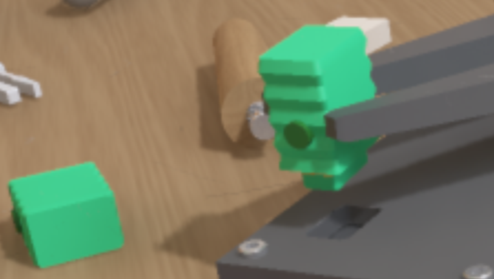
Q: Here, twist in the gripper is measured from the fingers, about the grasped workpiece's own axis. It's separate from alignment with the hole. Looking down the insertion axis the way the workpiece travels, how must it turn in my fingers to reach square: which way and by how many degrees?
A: Clockwise, 27.2 degrees
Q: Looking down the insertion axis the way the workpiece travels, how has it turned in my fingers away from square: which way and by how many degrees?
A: Counterclockwise, 27.2 degrees
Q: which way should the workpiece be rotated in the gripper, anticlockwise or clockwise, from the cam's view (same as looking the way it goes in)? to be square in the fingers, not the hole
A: clockwise
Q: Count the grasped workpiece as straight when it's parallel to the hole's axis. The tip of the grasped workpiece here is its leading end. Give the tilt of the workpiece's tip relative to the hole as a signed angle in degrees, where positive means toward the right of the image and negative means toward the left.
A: +2.2°
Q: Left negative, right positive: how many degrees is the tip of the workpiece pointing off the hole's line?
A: 2.2°
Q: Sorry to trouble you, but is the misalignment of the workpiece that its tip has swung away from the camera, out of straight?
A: Yes
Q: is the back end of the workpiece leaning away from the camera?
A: no
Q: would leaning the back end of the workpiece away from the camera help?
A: yes
